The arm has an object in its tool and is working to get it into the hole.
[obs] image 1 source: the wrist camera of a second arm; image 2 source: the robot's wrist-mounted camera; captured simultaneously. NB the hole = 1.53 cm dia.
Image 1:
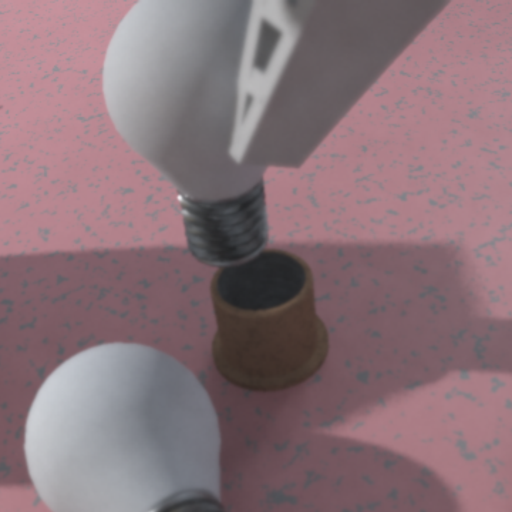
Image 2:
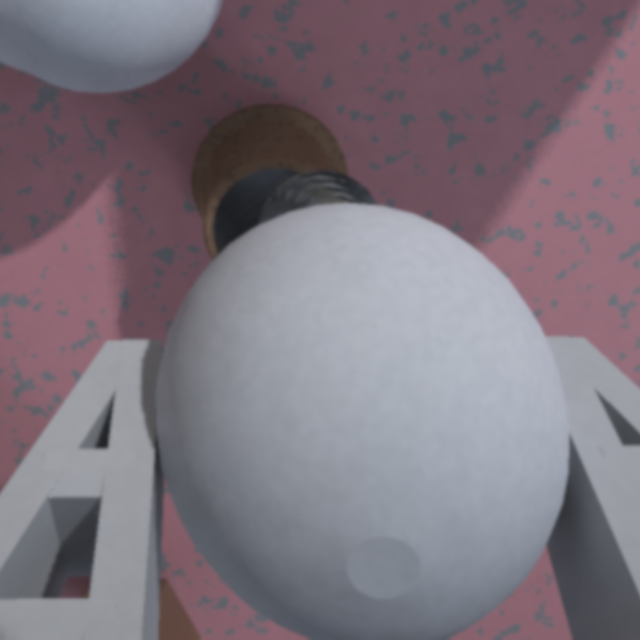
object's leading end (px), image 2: [320, 225]
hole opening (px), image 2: [276, 228]

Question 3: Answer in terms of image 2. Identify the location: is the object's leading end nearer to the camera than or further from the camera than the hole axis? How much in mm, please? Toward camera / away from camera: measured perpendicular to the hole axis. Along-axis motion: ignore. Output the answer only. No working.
nearer, 2.4 mm

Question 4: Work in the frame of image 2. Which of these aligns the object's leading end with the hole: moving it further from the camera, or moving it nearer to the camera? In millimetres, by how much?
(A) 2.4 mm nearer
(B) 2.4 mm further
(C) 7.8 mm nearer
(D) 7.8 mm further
B
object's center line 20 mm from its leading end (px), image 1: [214, 141]
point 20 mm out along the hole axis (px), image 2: [289, 317]
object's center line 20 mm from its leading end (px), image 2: [338, 322]

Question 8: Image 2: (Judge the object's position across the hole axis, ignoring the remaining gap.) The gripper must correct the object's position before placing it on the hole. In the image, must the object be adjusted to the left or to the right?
To the left

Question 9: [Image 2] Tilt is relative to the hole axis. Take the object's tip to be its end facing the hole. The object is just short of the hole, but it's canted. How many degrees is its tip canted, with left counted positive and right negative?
-2°
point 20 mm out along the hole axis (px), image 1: [248, 181]
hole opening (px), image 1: [261, 279]
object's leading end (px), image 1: [228, 242]
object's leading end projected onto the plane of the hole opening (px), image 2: [314, 202]
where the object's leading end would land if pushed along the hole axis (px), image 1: [233, 271]
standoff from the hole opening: 6.5 mm

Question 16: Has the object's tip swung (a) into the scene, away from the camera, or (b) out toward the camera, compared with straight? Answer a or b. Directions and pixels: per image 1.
a

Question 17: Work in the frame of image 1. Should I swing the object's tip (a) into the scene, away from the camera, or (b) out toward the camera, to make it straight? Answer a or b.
b
